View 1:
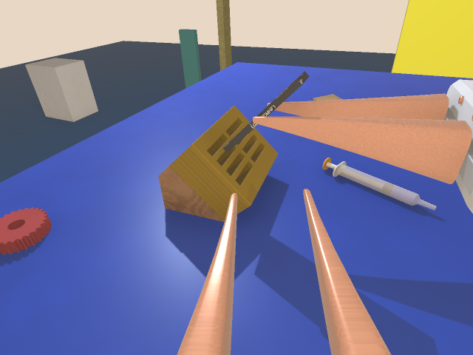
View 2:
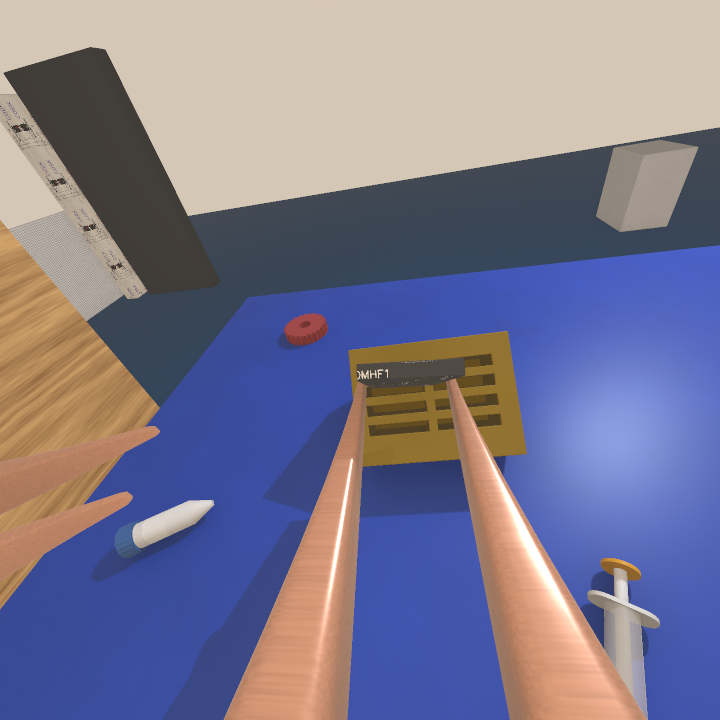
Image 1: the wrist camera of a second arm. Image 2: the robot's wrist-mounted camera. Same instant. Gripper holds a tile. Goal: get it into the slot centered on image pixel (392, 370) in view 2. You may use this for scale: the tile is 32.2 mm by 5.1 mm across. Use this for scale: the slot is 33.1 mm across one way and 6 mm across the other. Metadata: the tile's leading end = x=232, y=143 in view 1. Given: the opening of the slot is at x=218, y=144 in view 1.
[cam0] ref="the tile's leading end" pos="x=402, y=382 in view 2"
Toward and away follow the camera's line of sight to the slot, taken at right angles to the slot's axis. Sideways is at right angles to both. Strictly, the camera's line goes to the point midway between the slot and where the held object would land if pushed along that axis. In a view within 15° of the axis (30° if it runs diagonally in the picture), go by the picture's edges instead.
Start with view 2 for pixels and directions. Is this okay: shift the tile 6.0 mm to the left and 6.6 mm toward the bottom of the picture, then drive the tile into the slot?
No. That move goes the wrong way. Swing the tile's tail end 3° to the left, pivoting on its leading end. Turn it 3° anticlockwise, as seen from its tail end. Shift the tile 6.0 mm to the left and 6.6 mm toward the top of the picture. Then slide it straight in.

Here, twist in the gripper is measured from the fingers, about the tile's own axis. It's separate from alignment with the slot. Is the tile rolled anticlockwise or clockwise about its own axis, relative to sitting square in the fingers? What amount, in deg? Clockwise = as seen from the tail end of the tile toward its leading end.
0°
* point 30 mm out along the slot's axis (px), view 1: x=242, y=122
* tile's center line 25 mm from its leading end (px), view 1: x=252, y=124
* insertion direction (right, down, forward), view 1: [-0.64, 0.47, 0.60]
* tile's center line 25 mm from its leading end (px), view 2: x=404, y=379
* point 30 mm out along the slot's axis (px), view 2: x=388, y=367
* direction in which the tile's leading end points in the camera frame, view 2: [0.07, 0.14, 0.99]
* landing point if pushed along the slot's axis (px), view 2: x=403, y=382
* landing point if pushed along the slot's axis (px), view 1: x=226, y=147

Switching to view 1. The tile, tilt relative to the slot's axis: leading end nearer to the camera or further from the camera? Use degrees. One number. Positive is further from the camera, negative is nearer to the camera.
-3
